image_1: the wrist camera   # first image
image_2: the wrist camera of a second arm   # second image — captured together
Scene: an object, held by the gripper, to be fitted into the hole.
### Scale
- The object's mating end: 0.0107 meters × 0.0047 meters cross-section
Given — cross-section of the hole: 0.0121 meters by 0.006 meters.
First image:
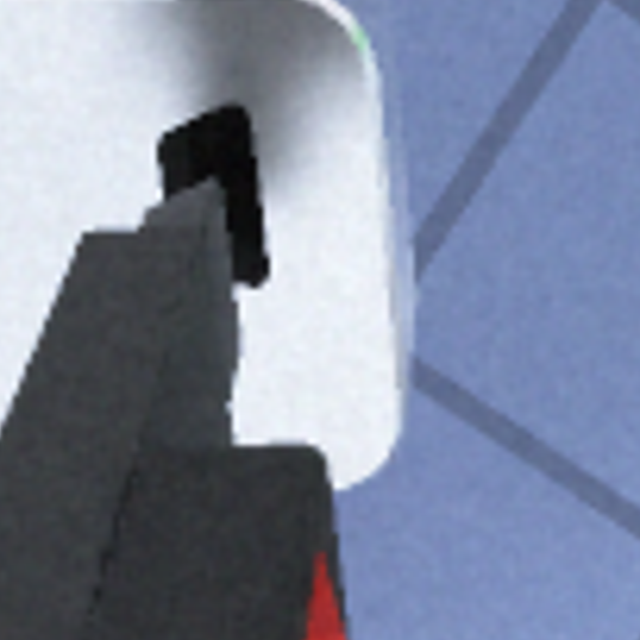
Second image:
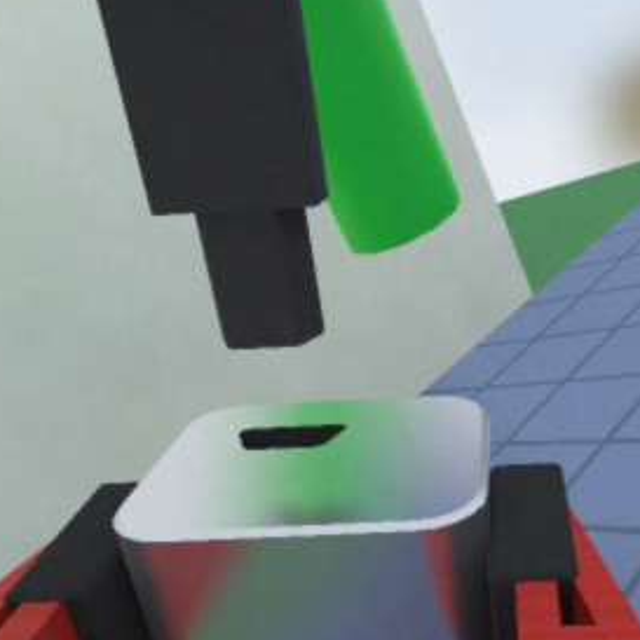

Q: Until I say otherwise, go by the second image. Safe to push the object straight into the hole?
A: Yes. It's lined up and straight, so push it straight in.
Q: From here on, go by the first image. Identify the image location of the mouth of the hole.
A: (212, 199)
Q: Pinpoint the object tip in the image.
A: (192, 267)
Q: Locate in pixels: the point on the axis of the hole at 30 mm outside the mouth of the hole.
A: (147, 420)
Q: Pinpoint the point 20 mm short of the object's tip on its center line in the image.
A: (145, 426)
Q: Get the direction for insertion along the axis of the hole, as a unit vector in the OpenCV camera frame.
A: [-0.01, -0.53, 0.85]
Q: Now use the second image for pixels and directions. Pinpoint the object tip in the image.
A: (269, 341)
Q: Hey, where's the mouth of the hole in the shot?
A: (288, 437)
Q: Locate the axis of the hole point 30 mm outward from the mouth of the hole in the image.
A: (227, 127)
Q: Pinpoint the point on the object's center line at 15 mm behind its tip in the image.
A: (238, 181)
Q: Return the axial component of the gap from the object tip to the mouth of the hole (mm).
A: 10.6
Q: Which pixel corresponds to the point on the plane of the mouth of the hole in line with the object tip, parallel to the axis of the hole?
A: (288, 437)
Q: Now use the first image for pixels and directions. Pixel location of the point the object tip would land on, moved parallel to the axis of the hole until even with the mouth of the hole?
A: (212, 199)
